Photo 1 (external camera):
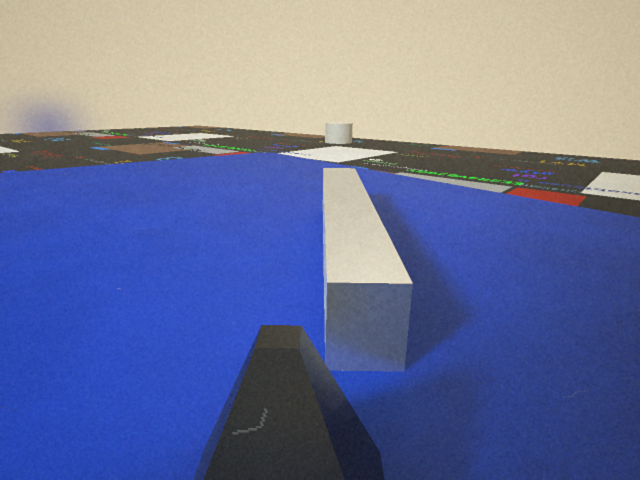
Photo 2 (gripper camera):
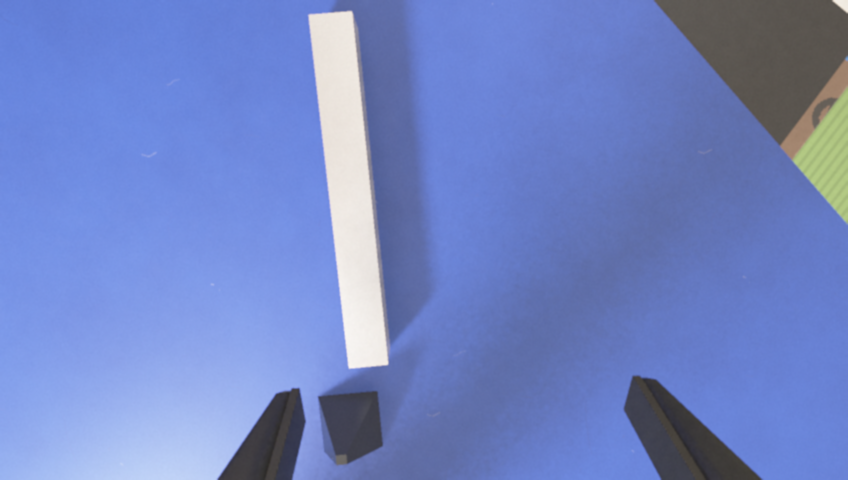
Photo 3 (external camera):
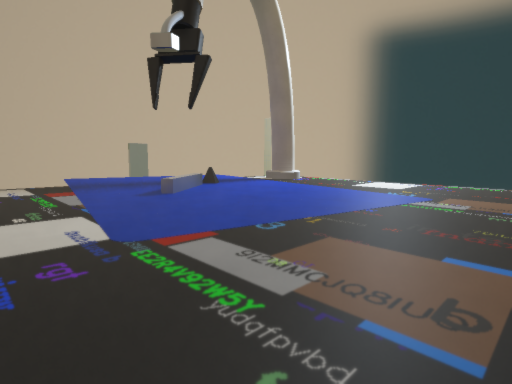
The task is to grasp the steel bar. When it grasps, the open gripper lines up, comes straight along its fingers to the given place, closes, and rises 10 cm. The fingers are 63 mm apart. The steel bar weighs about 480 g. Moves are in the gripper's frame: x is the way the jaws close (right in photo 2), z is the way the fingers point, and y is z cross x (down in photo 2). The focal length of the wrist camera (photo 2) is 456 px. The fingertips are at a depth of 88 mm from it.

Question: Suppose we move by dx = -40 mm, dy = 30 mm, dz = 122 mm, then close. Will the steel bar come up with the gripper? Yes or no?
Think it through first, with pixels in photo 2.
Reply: Open fingertips: (276, 245) and (414, 241)
Their height above the table: 15 mm
Way in: clear.
The fingers overlap it by 9 mm from their tips.
Width at the pads: 17 mm
Once gripped, the pads press on it head-on.
Weight: about 480 g
Center of mass: (353, 197)
The pads can hold that.
Answer: Yes

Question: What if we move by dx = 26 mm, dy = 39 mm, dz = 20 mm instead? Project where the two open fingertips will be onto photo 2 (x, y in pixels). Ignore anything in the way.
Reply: (431, 445) and (658, 436)

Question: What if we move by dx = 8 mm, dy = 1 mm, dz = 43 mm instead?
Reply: (364, 284) and (589, 277)

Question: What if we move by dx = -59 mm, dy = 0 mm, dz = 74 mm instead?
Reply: (168, 236) and (359, 231)

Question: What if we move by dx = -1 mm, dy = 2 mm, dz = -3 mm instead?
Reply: (296, 423) and (627, 410)

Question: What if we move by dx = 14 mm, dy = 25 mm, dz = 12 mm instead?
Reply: (386, 437) and (643, 427)

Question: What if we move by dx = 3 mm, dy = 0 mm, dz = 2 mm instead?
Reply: (321, 396) and (638, 384)

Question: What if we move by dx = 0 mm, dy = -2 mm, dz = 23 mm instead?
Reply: (321, 321) and (586, 312)
